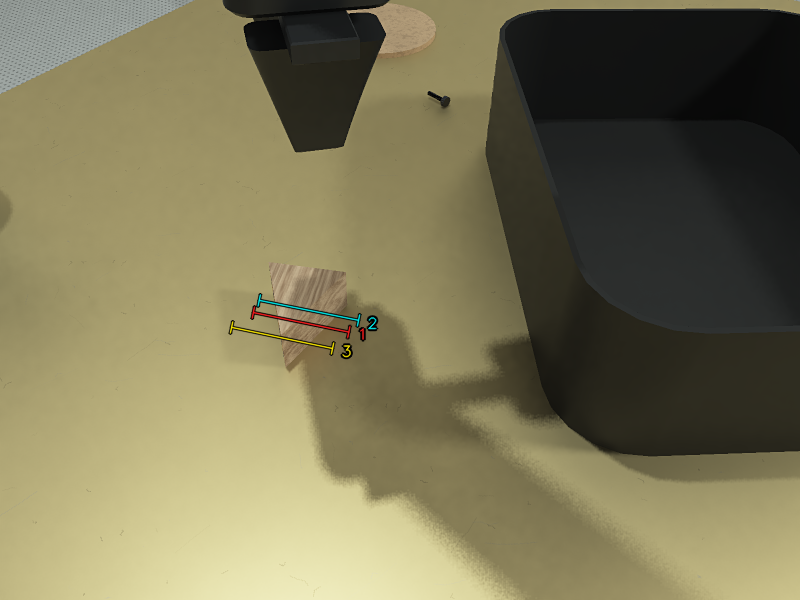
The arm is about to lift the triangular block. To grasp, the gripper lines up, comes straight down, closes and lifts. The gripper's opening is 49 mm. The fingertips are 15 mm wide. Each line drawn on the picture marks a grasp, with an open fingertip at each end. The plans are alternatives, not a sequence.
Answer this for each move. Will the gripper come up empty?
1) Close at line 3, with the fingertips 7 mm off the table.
No
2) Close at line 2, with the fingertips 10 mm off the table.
No
